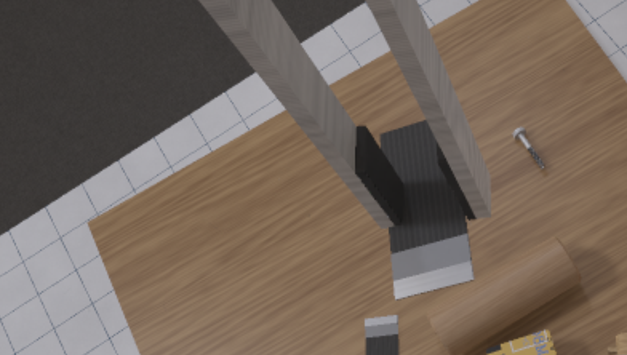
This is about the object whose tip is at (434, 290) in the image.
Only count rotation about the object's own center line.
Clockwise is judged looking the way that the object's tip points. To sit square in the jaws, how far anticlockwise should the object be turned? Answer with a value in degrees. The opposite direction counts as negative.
8

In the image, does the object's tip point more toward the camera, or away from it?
toward

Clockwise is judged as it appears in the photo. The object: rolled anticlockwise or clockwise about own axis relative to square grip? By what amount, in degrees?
anticlockwise, 8°

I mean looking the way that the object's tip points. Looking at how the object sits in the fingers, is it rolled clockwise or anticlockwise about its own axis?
clockwise

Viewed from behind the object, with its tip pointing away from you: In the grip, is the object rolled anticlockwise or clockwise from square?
clockwise
